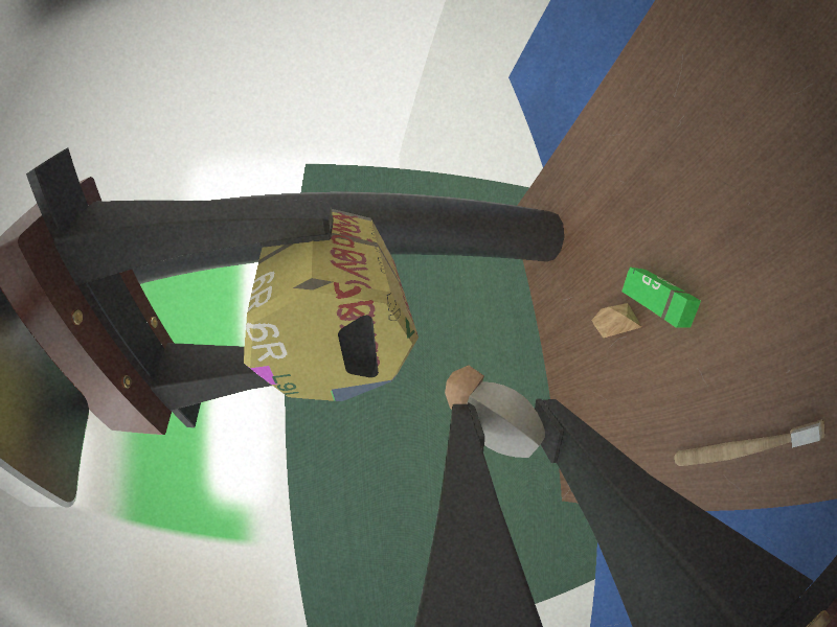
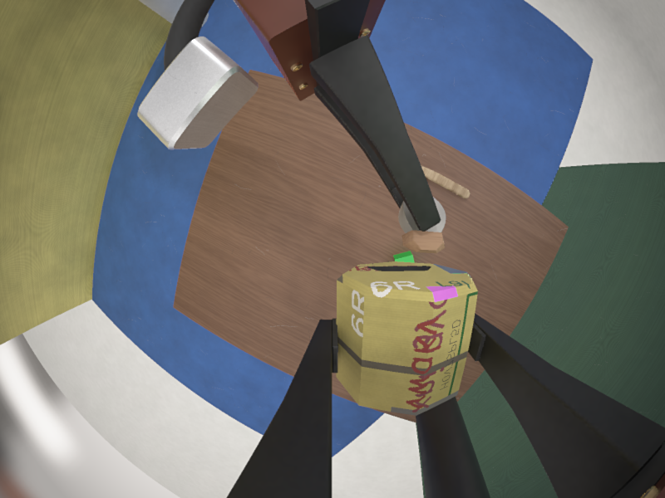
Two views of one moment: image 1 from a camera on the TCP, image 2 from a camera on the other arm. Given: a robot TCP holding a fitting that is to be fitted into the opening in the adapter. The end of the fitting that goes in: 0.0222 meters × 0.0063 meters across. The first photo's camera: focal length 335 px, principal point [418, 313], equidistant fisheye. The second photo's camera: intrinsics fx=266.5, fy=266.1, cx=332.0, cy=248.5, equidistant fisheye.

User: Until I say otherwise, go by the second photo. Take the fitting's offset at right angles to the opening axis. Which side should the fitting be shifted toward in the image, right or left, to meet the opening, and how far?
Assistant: Left, 10.3 mm
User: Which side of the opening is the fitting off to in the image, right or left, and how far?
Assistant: Right, 10.3 mm
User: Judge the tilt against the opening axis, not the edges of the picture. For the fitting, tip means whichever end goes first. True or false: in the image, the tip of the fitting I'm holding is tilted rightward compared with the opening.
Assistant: True
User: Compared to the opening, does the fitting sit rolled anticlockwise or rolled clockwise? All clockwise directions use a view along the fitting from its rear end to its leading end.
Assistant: Anticlockwise
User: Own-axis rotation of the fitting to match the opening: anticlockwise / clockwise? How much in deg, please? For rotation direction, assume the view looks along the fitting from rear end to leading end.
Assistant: 3 degrees clockwise
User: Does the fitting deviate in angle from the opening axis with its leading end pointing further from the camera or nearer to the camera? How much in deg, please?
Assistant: 34 degrees nearer
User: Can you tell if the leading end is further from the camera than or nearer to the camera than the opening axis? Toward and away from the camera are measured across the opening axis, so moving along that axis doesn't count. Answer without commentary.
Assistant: Further
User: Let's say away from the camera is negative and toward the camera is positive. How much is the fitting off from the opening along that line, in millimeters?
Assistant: -30.1 mm
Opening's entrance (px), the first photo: [358, 351]
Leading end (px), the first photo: [448, 383]
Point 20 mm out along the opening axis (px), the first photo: [370, 418]
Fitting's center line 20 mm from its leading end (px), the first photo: [501, 421]
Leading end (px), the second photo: [427, 251]
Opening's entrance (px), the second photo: [401, 268]
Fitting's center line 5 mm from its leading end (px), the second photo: [426, 242]
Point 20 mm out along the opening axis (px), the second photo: [403, 213]
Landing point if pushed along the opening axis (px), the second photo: [427, 256]
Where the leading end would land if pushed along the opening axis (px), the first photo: [446, 377]
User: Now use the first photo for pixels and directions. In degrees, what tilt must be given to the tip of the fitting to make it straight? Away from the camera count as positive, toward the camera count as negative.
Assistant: +8°
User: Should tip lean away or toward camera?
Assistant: away
